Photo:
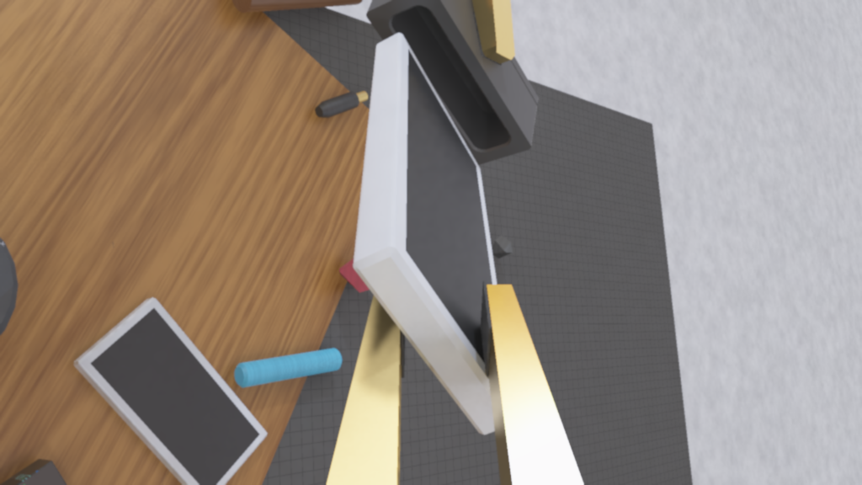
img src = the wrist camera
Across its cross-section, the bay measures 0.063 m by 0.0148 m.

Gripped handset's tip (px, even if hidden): (430, 109)
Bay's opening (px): (453, 84)
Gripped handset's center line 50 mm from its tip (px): (434, 187)
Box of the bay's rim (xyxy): [391, 7, 508, 150]
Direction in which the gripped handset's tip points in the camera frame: [-0.02, -0.58, 0.81]
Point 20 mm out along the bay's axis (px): (443, 122)
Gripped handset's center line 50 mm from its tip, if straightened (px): (399, 218)
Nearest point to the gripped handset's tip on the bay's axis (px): (446, 110)
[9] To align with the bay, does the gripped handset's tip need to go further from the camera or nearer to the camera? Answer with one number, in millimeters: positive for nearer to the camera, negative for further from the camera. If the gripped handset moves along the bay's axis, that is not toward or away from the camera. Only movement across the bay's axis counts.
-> 1.7
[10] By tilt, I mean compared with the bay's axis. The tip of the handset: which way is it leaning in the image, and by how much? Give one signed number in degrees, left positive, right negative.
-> 8.3°
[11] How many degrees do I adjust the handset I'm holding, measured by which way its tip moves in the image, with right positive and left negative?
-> 8.3°
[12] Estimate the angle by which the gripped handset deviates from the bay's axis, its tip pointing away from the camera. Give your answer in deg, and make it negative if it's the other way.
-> 16.7
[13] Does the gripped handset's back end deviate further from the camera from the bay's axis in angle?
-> No
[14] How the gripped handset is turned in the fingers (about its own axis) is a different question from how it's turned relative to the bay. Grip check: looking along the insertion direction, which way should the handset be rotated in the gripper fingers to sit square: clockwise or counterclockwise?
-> Clockwise
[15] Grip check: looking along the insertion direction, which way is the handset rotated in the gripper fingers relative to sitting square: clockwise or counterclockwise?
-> Counterclockwise
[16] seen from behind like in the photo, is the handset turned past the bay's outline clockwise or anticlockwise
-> clockwise
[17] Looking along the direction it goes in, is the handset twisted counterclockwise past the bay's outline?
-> No.
